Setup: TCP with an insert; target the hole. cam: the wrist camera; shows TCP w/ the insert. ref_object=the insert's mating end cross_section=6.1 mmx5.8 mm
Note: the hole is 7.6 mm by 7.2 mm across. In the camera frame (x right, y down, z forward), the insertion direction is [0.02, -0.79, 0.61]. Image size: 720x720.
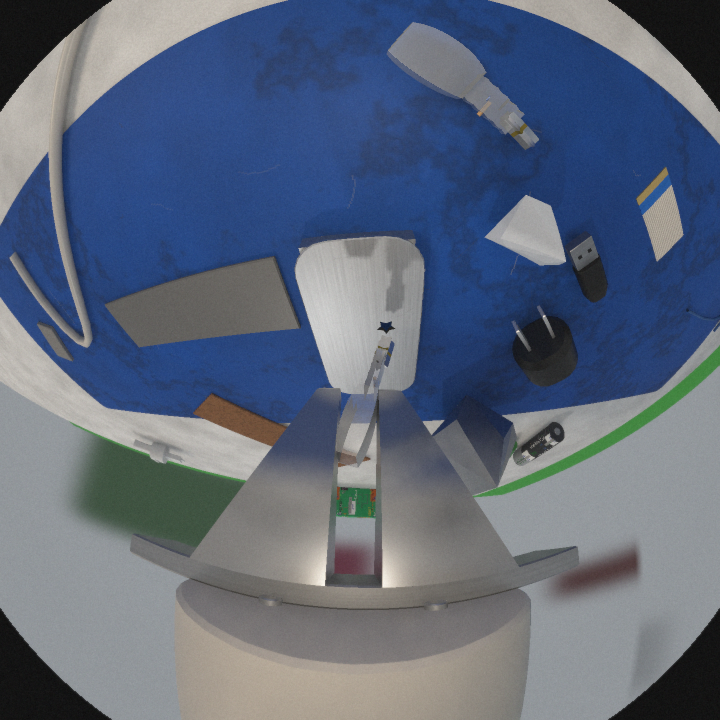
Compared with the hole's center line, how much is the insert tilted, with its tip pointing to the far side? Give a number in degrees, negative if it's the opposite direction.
2
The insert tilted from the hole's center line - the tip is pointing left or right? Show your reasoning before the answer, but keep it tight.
Tip at [387, 340]
30 mm back along its center line: [364, 410]
If it were straight, that would be at [390, 413]
The difference has a component of 26.3 px left
At about 3.27 px/mm, that's 26.3 / 3.27 = 8.0 mm
Its rear end leans asin(8.0 / 30) = 15° that way, so its tip points right
Answer: Right
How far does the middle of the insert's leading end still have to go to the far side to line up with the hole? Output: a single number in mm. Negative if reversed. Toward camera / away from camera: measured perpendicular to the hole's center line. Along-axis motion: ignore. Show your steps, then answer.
Tip at [387, 340], hole at [386, 327]
Gap along the axis ≈ 8.9 mm
Pushed straight in, it lands at [386, 323]
Its miss has a component of 3.8 px to the near side
Scale that way ≈ 1.8 px/mm
Offset = 3.8 / 1.8 = 2.1 mm
Answer: 2.1
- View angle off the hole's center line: 45 deg
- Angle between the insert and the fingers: 16 deg
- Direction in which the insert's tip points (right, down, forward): [0.29, -0.75, 0.59]
